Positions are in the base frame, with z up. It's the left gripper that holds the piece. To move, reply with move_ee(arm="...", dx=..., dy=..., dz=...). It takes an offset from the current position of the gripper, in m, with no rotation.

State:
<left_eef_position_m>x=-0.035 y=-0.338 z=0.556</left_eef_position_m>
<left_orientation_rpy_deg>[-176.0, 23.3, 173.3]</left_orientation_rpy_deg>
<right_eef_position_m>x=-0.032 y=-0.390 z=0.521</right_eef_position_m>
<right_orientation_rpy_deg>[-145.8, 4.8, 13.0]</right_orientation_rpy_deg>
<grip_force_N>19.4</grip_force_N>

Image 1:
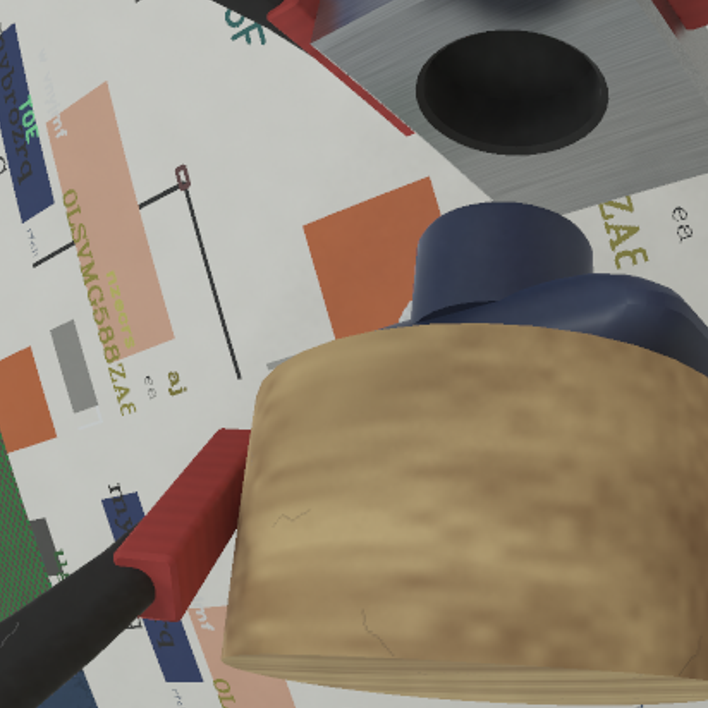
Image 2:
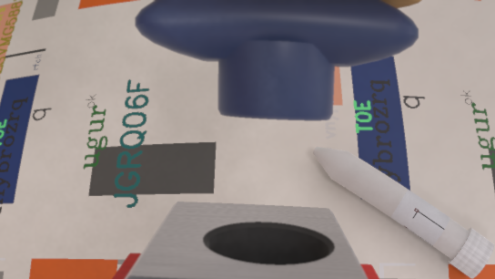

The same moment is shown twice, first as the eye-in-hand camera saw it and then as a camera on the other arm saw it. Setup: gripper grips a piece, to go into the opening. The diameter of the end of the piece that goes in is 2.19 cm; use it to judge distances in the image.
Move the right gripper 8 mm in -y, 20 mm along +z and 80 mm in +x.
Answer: move_ee(arm="right", dx=0.080, dy=-0.008, dz=0.020)
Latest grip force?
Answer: 19.4 N
